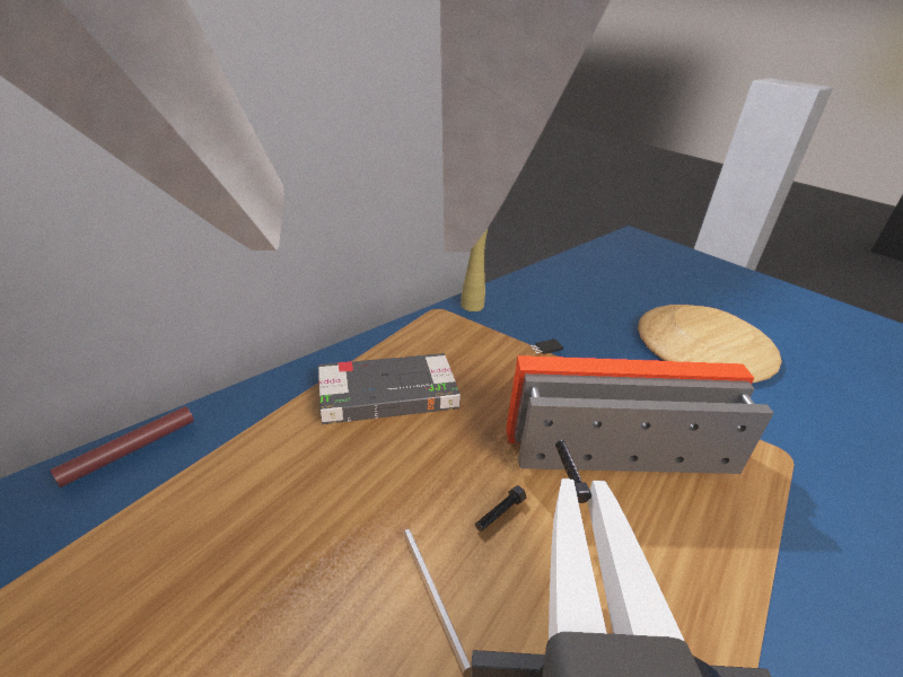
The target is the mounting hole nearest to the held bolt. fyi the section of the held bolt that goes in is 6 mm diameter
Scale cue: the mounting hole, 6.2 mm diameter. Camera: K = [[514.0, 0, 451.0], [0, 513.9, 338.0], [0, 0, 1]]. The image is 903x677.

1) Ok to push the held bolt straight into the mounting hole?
No. Swing the held bolt's rear end 6.0° to the left and 2.4° nearer to the camera, pivoting on its tip. Shift the held bolt 0.0039 m to the left. Then slide it straight in.
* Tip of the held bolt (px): (560, 443)
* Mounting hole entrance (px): (547, 423)
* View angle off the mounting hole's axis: 44.7°
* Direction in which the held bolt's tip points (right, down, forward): [-0.13, -0.56, 0.82]
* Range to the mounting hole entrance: 31.4 cm
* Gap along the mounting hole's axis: 0.0175 m
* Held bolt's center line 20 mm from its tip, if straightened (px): (567, 470)
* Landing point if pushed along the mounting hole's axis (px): (554, 421)
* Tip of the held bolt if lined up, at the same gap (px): (553, 444)
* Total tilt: 6.5°
